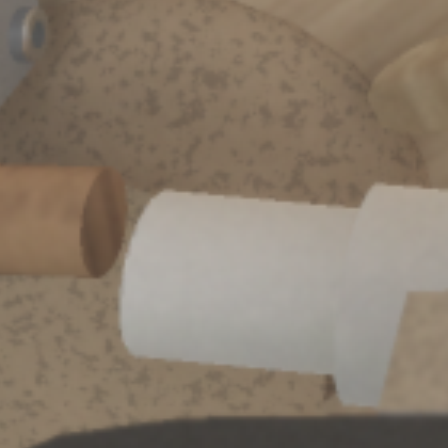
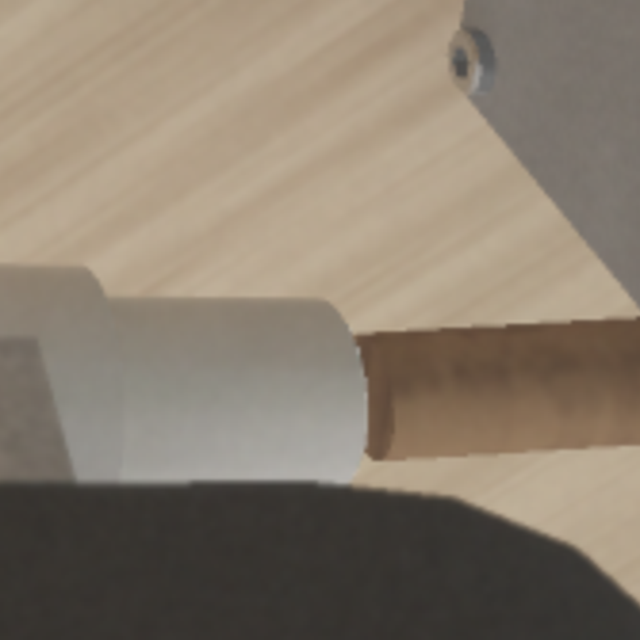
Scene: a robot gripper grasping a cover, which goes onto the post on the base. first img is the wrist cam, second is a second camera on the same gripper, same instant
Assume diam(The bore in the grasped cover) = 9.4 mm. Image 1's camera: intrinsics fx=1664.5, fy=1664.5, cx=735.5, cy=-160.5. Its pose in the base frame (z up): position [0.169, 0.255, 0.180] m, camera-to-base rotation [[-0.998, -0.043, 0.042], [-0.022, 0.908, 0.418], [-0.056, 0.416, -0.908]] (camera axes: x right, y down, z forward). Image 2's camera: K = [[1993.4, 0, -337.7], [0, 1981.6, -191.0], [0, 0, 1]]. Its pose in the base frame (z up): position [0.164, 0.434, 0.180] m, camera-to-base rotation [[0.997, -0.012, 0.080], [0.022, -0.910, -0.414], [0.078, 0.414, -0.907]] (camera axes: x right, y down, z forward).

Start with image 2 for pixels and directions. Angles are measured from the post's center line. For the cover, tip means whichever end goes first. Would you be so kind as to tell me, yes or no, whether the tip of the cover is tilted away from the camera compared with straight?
Yes

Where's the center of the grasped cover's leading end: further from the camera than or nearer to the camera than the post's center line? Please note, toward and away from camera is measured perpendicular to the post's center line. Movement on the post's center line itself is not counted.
Nearer

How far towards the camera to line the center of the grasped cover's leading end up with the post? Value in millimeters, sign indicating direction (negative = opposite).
-3.7

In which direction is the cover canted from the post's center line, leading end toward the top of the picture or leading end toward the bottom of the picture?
Down

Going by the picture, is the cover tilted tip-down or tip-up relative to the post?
tip-down
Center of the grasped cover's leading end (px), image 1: (149, 272)
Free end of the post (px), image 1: (104, 222)
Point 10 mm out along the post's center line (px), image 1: (227, 225)
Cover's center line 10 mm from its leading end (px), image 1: (274, 284)
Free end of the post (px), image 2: (367, 397)
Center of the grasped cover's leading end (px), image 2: (327, 393)
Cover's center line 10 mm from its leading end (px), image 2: (185, 392)
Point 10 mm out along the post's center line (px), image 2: (227, 405)
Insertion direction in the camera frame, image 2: [1.00, -0.04, 0.07]
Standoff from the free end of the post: 4.2 mm
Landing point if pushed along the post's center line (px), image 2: (387, 389)
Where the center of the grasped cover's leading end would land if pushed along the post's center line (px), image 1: (97, 270)
